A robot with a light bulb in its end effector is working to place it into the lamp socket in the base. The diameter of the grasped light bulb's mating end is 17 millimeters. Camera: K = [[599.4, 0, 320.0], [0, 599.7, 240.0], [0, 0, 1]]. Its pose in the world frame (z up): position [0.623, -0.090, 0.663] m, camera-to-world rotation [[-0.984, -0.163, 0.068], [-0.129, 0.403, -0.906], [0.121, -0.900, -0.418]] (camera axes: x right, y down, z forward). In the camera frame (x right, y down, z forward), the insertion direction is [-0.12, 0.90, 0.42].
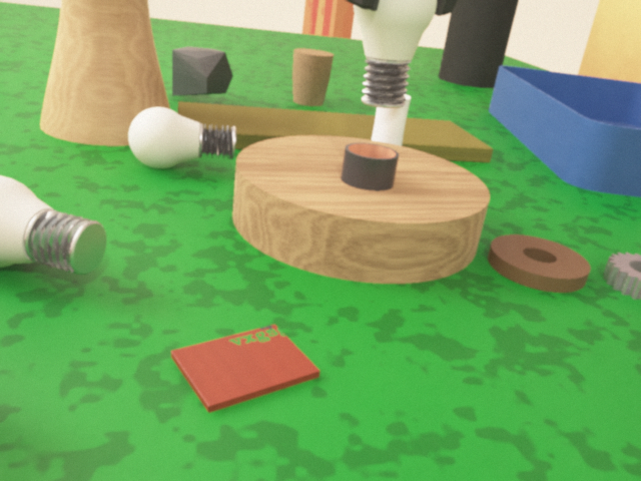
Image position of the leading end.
[383, 103]
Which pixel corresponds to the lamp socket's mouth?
[372, 150]
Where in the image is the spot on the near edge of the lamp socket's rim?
[370, 157]
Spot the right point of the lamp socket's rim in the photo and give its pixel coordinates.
[395, 154]
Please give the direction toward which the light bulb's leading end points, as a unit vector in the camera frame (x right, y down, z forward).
[-0.07, 0.91, 0.42]
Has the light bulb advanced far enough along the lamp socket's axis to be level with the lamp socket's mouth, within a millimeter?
no
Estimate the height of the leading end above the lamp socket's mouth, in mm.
18.5
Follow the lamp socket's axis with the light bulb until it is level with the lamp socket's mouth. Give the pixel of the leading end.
[375, 151]
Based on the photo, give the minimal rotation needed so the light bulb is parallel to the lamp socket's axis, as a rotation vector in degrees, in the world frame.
[0, -3, 0]
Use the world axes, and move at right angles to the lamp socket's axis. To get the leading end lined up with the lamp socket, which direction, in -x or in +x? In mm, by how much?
1.3 mm +x
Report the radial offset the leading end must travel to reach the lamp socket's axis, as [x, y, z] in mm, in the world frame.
[1.3, 0.1, 0.0]
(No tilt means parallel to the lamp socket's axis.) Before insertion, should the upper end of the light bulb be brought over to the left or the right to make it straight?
right
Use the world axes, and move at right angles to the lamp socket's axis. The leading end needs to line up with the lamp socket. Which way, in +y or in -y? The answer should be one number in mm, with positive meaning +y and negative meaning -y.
0.1
